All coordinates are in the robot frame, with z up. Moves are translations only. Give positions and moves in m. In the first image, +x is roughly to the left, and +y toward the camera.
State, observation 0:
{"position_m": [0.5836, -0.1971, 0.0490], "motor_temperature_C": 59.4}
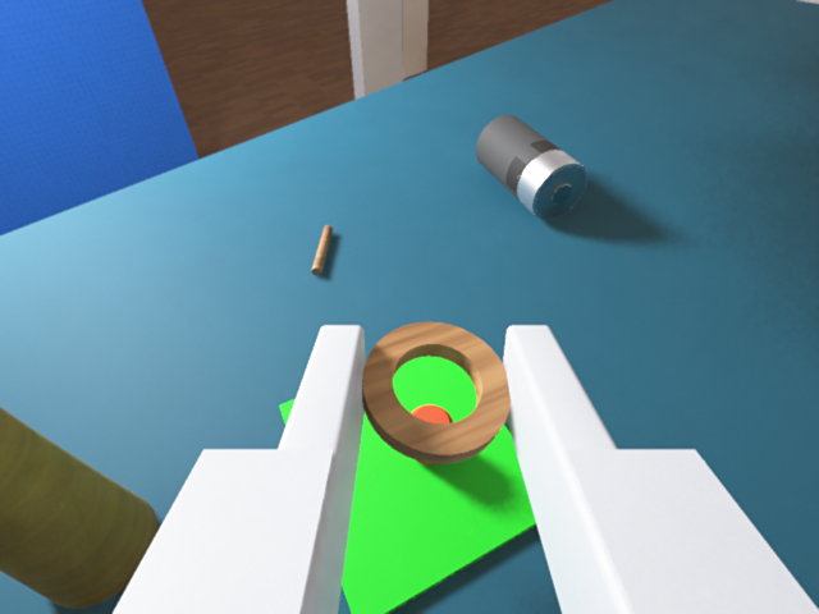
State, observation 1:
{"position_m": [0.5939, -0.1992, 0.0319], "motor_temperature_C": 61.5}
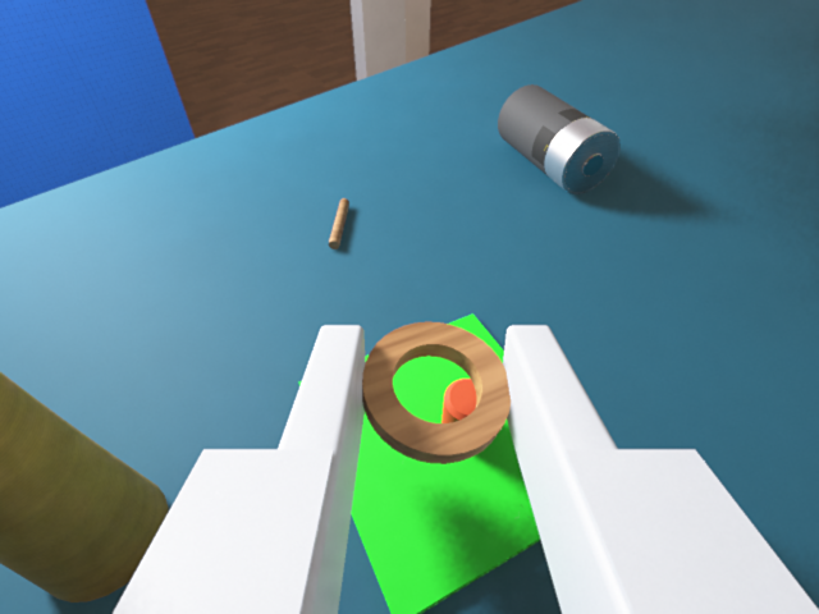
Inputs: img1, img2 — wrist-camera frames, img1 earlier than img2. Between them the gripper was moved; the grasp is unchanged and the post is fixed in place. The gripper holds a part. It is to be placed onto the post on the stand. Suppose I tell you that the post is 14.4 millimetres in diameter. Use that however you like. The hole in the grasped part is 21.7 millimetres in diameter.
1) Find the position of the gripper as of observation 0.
[0.5836, -0.1971, 0.0490]
